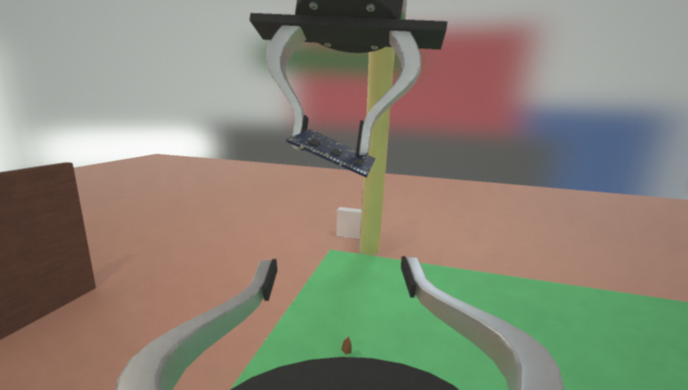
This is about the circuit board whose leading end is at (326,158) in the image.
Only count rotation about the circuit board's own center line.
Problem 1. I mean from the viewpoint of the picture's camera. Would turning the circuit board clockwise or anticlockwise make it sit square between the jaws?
anticlockwise
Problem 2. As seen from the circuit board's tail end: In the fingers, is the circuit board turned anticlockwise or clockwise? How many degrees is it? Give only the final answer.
anticlockwise, 18°
